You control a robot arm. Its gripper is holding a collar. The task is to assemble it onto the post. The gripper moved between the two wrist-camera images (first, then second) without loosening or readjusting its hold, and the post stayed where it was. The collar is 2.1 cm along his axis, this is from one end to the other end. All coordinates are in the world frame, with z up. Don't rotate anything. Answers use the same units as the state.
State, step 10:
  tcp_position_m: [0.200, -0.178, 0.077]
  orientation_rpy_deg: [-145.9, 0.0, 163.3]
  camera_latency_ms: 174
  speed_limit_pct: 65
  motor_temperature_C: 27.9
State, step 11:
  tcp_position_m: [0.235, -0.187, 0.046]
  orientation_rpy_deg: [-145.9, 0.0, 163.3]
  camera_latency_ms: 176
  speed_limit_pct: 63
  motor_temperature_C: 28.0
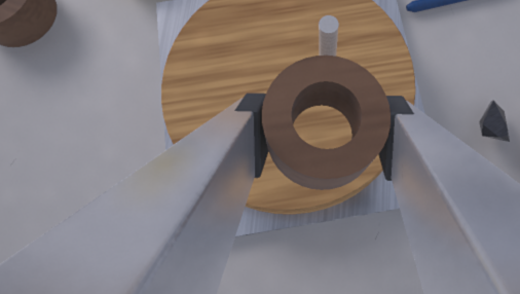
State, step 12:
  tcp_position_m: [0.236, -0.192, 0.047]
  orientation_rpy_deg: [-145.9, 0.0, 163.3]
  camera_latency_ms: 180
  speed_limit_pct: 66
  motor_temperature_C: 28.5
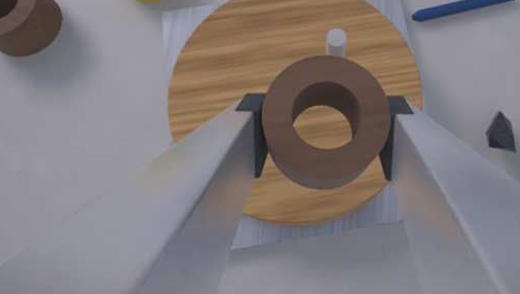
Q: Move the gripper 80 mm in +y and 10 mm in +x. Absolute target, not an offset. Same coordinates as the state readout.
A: [0.246, -0.112, 0.047]

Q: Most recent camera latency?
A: 180 ms

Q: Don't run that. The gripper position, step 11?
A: [0.235, -0.187, 0.046]
